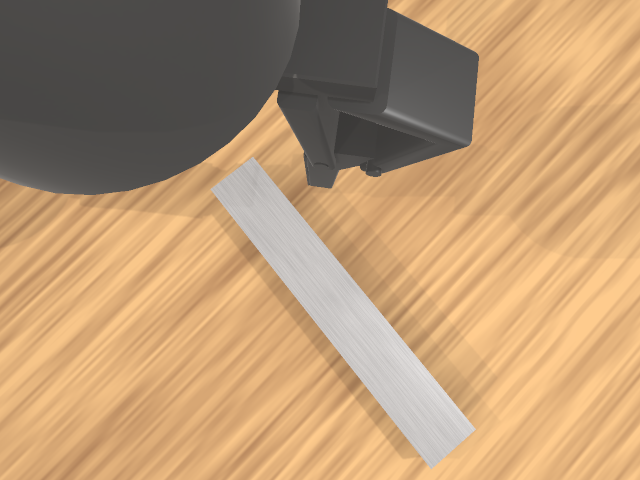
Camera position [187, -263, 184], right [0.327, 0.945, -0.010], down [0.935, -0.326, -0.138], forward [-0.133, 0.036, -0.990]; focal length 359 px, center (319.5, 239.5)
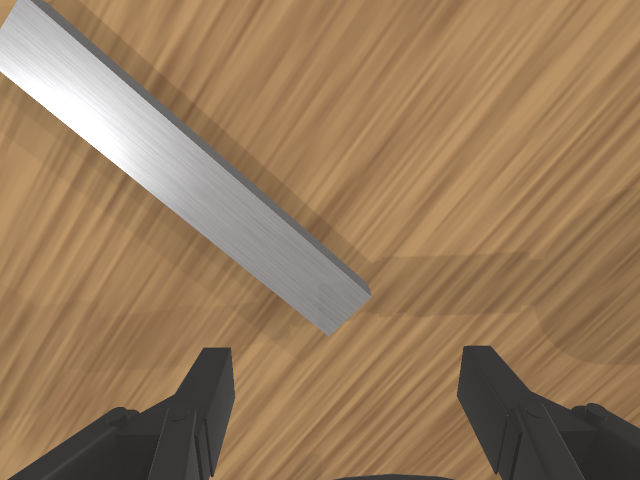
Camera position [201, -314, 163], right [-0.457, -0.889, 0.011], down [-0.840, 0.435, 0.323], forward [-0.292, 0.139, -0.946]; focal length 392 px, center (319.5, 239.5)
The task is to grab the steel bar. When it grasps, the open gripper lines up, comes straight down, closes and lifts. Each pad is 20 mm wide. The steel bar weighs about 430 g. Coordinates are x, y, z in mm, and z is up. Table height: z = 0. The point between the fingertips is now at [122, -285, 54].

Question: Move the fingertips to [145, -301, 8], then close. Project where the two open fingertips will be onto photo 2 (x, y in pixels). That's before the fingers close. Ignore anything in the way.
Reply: [259, 246] and [437, 245]

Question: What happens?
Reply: A finger hits the steel bar on the way in.
